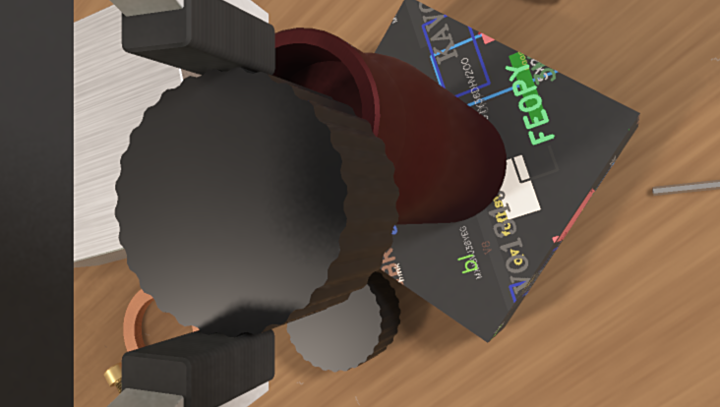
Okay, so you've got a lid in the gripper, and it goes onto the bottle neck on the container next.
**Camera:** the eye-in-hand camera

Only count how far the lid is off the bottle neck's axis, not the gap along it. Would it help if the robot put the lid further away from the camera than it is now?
Yes

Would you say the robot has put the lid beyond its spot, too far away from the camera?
No

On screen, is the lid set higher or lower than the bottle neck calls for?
lower

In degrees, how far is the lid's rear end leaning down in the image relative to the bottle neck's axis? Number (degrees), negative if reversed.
1

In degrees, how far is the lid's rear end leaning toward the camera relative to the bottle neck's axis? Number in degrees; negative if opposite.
1

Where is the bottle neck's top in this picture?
[291, 118]

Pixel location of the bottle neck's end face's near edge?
[373, 129]

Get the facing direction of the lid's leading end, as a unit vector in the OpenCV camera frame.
[0.41, 0.00, 0.91]

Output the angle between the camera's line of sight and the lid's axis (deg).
26

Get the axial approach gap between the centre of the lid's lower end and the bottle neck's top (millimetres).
2.0

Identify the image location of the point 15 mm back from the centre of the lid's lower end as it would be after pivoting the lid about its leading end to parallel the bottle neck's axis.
[255, 200]

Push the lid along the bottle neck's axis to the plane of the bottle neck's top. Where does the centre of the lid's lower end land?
[296, 202]
